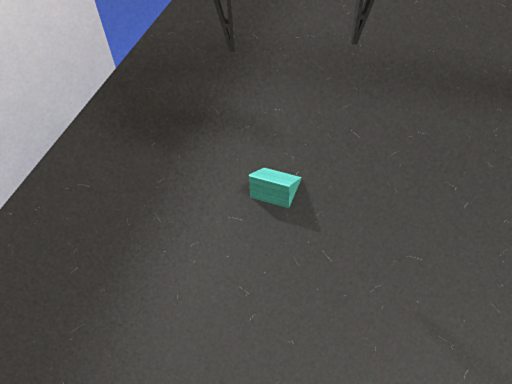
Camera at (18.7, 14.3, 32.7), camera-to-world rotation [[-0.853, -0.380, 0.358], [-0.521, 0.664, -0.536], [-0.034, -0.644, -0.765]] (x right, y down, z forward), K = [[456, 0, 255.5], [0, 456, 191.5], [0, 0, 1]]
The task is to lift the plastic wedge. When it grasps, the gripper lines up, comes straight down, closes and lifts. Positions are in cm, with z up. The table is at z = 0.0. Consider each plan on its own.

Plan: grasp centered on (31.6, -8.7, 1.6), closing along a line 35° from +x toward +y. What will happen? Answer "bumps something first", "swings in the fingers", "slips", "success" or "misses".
slips

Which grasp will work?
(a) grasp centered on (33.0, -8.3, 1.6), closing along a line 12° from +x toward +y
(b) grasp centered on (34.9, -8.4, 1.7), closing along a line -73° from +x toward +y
(a)
